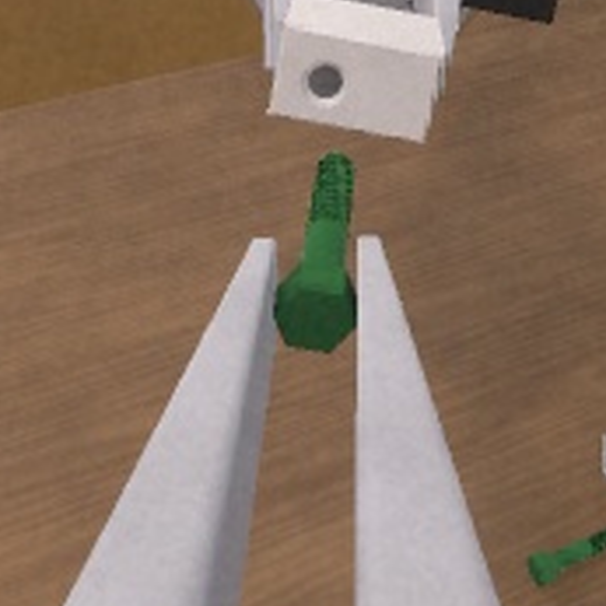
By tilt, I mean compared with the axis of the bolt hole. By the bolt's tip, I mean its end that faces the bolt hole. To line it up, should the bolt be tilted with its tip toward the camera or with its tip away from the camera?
Tilt it 2° with its tip away from the camera.
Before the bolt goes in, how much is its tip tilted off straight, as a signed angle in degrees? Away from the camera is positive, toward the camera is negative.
-2°
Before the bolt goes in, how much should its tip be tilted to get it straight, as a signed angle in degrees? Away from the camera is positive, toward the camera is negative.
+2°
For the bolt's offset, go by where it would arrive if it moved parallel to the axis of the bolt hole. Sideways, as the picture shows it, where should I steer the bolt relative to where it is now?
Further left
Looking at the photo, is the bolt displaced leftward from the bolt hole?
No
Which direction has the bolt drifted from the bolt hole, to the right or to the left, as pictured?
It has drifted to the right.
